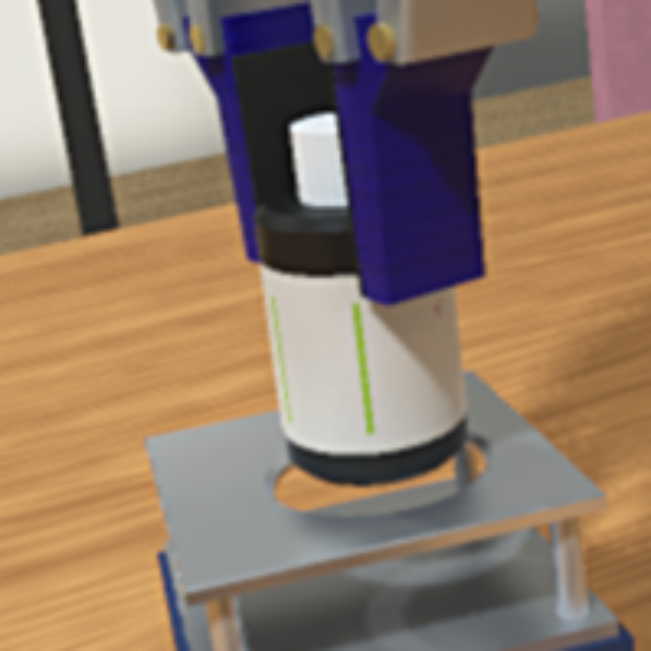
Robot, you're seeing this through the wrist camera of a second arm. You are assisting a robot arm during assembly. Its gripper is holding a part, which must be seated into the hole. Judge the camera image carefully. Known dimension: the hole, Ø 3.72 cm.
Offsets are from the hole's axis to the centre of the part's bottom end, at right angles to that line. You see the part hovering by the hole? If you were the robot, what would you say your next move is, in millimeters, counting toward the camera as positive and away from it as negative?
+2.2 mm
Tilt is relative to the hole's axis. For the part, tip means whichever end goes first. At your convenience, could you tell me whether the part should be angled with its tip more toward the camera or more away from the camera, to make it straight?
Toward
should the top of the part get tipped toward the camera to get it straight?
no
